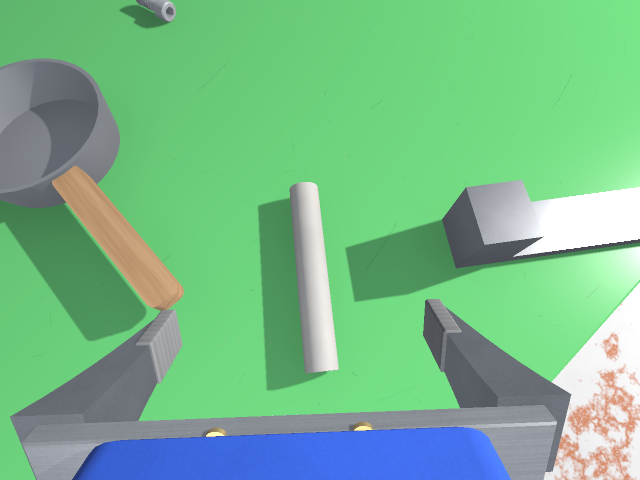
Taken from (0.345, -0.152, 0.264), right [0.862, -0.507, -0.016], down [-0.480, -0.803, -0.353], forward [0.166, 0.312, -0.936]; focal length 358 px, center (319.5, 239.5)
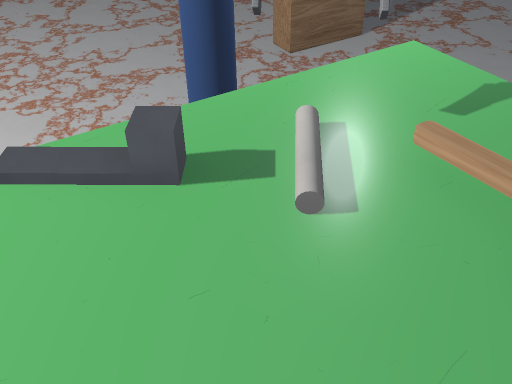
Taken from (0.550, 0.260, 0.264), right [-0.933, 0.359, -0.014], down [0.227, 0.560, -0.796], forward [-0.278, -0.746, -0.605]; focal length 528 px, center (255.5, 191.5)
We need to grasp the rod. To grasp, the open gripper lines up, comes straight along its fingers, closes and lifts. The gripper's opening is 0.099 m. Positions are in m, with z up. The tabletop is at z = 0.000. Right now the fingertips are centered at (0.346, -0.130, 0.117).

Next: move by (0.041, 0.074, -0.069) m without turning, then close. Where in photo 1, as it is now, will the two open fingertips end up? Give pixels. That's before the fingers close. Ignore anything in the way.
(232, 211) and (380, 204)

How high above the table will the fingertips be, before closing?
0.048 m

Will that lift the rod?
No.

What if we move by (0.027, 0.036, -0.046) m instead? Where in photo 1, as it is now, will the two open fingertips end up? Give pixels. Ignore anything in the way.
(229, 257) and (403, 250)

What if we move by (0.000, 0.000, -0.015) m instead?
(193, 331) and (414, 322)

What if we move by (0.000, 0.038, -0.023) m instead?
(167, 265) and (366, 257)

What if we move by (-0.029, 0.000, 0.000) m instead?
(111, 366) and (363, 356)

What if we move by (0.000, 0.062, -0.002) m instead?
(130, 211) and (343, 202)

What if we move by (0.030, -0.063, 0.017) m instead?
(321, 444) and (631, 432)

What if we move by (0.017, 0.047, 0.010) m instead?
(165, 208) and (396, 198)

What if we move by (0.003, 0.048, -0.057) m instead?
(189, 265) and (354, 259)
